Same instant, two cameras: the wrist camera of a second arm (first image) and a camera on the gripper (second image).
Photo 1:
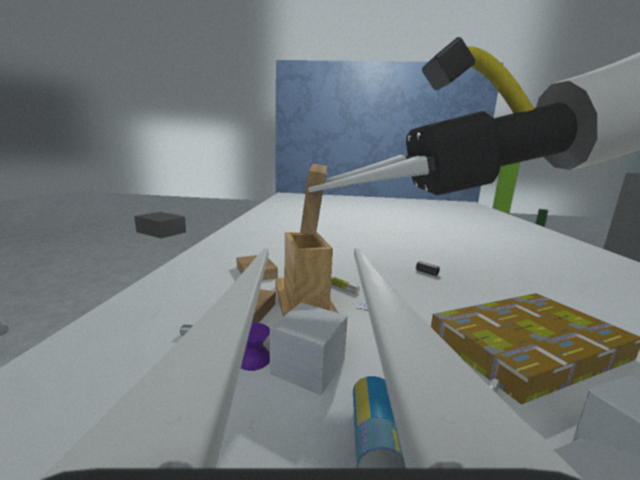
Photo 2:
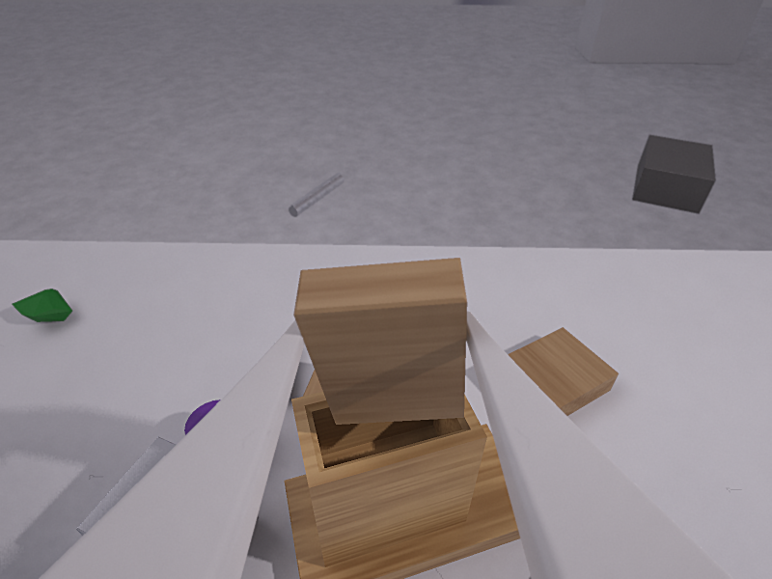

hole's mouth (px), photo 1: [306, 239]
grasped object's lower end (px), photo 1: [309, 226]
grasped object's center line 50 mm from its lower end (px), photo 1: [317, 177]
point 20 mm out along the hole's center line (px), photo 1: [307, 220]
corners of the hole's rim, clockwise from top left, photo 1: [291, 233], [312, 232], [324, 246], [300, 247]
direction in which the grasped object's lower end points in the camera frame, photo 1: [-0.14, 0.92, 0.37]
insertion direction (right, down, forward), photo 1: [-0.04, 0.96, 0.26]
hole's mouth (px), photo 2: [385, 417]
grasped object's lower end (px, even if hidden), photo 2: [399, 401]
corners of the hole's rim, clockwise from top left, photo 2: [310, 408], [438, 376], [463, 426], [324, 465]
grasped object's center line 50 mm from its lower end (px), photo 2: [382, 306]
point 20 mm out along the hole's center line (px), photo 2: [386, 382]
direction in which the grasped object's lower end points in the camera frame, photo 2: [0.10, 0.67, 0.73]
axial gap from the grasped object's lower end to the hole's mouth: 12.3 mm
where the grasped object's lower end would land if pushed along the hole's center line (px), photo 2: [398, 422]
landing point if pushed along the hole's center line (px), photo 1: [309, 238]
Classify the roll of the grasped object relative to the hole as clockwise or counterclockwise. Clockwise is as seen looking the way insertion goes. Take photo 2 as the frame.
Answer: clockwise
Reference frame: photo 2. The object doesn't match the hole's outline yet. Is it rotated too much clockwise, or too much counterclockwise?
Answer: It's rotated too much clockwise.
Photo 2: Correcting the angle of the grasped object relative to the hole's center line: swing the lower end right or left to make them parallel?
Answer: left
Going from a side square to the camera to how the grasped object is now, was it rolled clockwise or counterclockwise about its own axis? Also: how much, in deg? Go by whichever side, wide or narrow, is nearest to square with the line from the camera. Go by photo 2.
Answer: clockwise, 7 degrees
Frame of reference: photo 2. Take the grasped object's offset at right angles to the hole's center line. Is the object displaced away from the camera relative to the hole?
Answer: No
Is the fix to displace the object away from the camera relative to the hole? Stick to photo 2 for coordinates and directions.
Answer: Yes
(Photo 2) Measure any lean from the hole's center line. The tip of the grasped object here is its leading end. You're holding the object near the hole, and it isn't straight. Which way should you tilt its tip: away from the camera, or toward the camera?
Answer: toward
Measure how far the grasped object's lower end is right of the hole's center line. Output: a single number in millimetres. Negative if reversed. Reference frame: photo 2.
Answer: 4.5
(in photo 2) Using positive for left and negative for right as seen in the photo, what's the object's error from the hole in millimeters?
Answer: -4.5 mm
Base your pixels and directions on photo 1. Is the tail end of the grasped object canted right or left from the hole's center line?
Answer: right
